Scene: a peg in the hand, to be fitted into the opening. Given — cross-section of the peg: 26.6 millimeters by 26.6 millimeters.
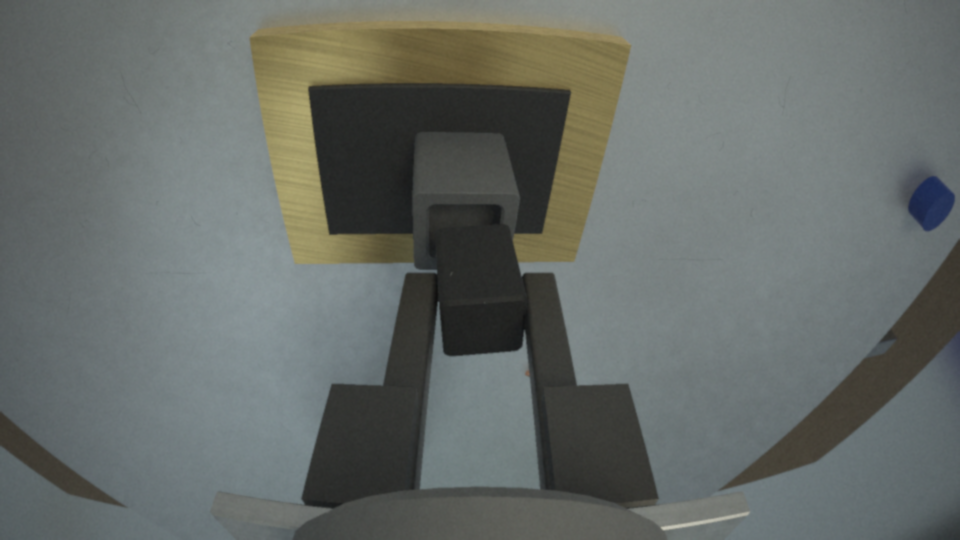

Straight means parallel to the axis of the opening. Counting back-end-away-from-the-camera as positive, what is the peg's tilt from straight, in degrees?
-3 degrees
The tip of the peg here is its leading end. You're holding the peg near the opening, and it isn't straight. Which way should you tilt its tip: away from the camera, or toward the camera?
toward
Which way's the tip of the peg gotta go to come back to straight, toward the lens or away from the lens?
Toward
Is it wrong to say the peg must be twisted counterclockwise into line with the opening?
Yes
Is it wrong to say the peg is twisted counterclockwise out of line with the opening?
No
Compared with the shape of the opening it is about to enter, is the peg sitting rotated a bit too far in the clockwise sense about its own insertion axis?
No
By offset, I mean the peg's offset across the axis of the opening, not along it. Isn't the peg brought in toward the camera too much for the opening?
No
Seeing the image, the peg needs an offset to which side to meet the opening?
The left
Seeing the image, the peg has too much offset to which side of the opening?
The right
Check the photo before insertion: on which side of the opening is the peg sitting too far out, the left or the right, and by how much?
The right, 2.4 mm
